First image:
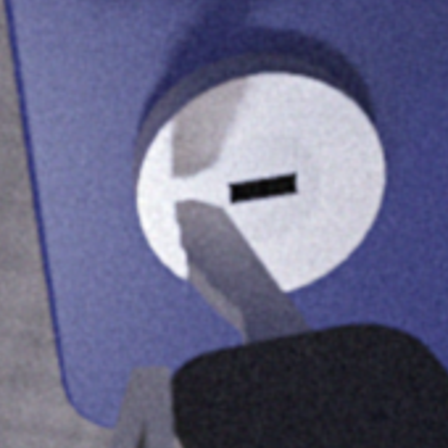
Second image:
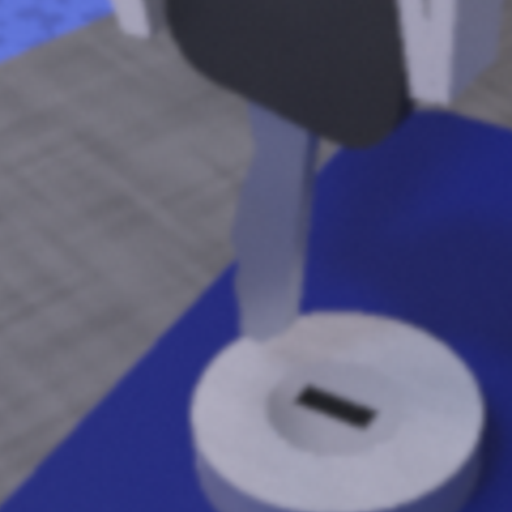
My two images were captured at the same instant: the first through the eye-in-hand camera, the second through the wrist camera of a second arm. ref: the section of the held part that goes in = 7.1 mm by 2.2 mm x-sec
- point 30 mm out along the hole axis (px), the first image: (332, 344)
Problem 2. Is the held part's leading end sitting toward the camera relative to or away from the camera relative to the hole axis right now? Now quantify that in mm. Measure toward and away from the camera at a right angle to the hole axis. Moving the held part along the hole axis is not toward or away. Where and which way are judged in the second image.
away, 6.3 mm
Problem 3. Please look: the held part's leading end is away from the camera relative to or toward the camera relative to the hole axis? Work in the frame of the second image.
away
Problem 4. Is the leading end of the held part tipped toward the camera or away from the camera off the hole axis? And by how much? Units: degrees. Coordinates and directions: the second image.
away, 5°
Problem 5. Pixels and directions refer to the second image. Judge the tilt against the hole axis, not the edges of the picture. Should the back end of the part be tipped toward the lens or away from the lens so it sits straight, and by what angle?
Away from the lens, 5°
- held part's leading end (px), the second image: (256, 332)
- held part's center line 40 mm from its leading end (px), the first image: (330, 430)
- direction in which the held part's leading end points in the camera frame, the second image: [-0.04, 0.74, 0.67]
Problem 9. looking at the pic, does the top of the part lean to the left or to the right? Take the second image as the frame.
right
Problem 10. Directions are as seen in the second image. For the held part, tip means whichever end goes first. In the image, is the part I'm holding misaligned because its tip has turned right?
No
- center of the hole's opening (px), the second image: (335, 407)
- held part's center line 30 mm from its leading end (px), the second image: (283, 85)
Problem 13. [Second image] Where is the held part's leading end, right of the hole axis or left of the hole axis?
left
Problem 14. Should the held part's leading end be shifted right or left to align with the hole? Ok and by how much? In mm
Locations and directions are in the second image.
right, 7.1 mm
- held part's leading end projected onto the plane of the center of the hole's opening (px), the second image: (258, 364)
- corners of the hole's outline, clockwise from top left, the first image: (226, 182), (297, 171), (298, 194), (228, 205)
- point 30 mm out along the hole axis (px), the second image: (328, 147)
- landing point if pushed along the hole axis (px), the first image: (176, 189)
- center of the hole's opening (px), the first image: (262, 188)
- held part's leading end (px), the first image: (182, 208)
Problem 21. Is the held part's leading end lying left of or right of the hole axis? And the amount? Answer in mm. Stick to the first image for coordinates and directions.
left, 8.7 mm
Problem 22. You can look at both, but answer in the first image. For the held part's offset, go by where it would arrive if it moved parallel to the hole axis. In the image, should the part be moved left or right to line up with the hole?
Right
